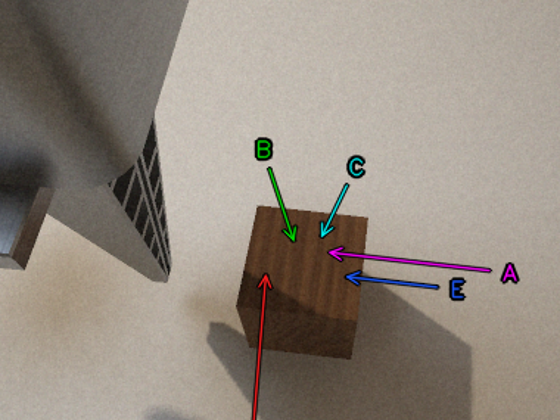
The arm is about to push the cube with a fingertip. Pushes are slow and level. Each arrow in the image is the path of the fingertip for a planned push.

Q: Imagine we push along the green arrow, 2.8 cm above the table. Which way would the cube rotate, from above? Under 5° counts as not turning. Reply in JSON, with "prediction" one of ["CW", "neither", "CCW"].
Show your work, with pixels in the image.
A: The push goes from [269, 168] to [293, 239].
In the image, it goes mostly down.
The center of mass is at [306, 285]. Projected to the push's height, it's at [305, 274].
The push's line passes through the center of mass.
Pushing down, through the center of mass, slides it with almost no turn.
Answer: {"prediction": "neither"}
